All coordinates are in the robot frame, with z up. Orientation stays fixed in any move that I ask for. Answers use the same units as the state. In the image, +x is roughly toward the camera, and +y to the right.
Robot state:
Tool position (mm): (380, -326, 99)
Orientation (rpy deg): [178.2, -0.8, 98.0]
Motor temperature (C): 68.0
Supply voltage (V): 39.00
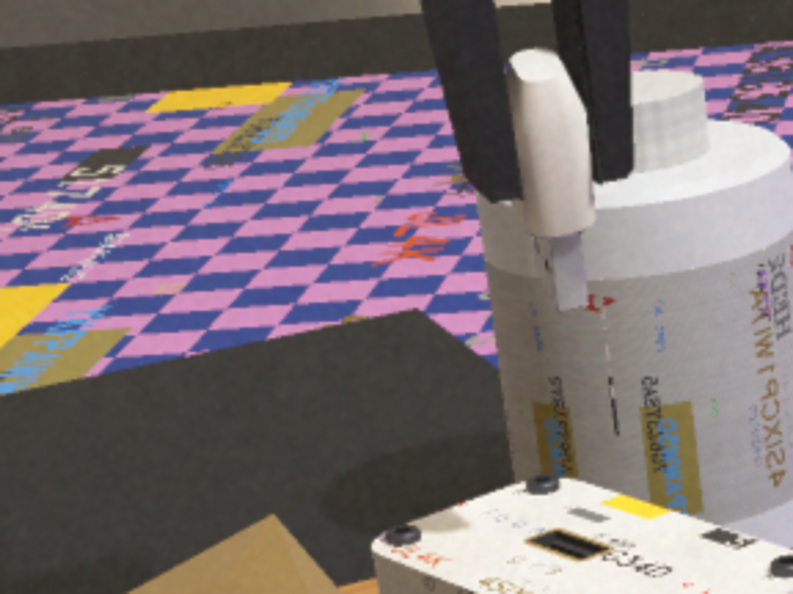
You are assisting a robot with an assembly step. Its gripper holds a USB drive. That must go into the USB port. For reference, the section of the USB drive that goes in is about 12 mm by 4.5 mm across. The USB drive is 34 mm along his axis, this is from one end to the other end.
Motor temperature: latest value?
68.0 C

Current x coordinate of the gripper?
380

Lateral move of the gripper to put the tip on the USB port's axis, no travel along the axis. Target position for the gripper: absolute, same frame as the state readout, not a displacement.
(379, -330, 99)
